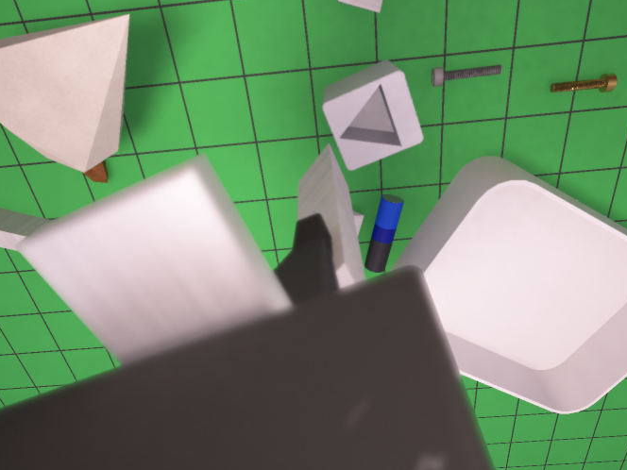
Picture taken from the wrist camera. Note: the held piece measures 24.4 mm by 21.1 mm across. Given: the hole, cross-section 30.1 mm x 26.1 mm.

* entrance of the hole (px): (373, 123)
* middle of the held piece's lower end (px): (325, 171)
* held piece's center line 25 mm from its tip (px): (327, 195)
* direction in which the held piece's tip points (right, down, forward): [-0.05, -0.59, 0.81]
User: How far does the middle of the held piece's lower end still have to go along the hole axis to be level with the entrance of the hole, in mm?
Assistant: Hard to tell when looking along the axis: probably 2 to 23 mm. A look from the side would help.
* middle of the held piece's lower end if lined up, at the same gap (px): (375, 126)
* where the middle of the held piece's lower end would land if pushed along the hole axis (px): (325, 167)
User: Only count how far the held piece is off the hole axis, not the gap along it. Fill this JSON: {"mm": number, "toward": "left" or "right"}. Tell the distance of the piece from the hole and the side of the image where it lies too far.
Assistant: {"mm": 26, "toward": "left"}
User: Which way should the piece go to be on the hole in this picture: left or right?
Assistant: right
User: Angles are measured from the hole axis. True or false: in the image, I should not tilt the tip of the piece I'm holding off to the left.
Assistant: True
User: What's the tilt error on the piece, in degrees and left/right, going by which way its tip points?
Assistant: 1.8° left
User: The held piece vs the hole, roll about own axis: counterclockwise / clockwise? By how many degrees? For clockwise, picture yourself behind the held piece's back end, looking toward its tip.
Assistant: 0.1° counterclockwise
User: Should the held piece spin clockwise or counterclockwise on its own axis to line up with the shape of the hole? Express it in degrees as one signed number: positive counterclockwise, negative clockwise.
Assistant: -0.1
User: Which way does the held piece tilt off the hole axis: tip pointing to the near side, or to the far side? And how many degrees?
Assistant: 6.2° to the near side
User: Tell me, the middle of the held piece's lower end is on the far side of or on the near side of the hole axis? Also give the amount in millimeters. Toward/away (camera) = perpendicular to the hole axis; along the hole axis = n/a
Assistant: 17 mm to the far side
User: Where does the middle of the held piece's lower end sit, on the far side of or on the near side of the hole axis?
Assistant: far side
